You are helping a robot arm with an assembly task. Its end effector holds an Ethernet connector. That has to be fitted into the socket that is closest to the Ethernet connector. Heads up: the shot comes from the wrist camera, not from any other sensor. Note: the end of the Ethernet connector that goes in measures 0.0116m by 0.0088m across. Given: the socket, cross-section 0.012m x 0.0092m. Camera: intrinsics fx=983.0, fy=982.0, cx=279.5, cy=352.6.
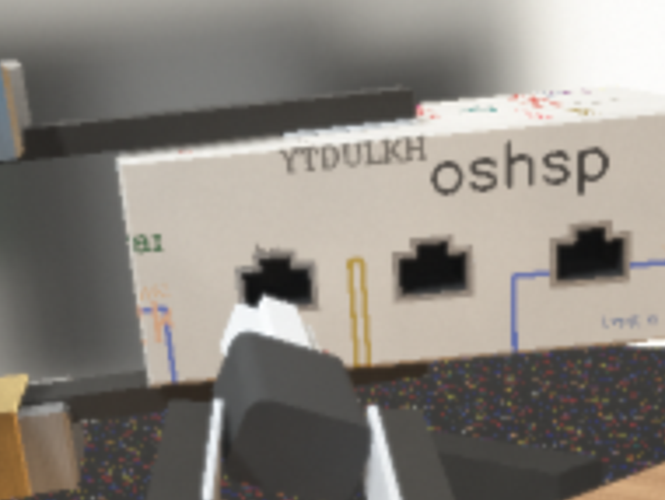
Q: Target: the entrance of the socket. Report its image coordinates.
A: (277, 288)

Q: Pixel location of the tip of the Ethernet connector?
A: (265, 333)

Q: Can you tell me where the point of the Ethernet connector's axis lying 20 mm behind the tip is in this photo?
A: (283, 395)

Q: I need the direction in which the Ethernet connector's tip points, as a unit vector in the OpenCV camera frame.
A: [-0.13, -0.41, 0.90]

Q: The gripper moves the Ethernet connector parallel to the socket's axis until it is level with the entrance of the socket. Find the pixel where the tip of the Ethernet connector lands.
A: (266, 282)

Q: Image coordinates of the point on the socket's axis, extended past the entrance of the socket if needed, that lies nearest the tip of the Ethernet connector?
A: (278, 341)

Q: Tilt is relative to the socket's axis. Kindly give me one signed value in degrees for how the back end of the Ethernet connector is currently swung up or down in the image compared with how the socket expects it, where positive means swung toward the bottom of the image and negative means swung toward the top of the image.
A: +6°

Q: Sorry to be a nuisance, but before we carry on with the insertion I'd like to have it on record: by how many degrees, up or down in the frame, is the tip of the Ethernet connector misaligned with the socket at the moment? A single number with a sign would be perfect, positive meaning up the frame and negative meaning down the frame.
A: +6°

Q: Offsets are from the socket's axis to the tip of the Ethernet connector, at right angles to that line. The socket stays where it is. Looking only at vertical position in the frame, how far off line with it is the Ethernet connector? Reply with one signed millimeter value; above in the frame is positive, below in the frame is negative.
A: +1.1 mm

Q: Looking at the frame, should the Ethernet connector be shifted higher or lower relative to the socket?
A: Lower

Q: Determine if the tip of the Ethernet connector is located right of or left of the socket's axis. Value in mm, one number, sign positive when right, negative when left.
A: -1.9

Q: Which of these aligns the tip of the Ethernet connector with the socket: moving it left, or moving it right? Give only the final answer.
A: Right

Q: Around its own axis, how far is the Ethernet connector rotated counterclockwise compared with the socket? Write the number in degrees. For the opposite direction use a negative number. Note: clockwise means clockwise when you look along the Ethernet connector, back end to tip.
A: -26

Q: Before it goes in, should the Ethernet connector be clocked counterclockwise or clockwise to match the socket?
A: counterclockwise
